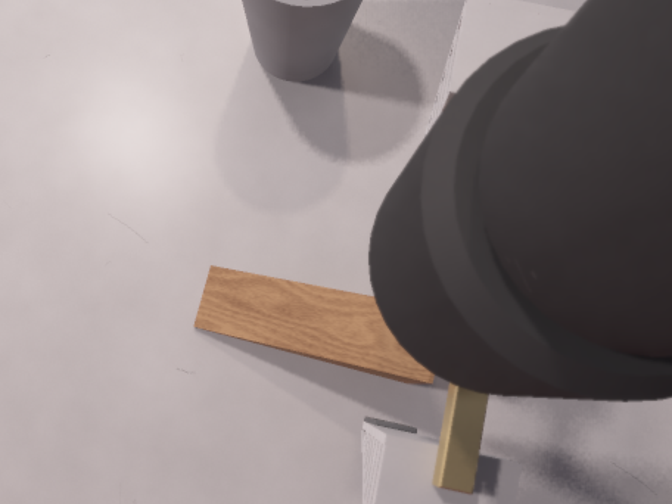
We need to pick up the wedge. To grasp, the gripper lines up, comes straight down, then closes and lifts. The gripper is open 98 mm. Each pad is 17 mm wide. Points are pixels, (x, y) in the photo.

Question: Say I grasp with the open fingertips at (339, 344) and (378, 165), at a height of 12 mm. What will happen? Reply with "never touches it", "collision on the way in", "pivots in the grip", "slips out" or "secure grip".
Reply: collision on the way in
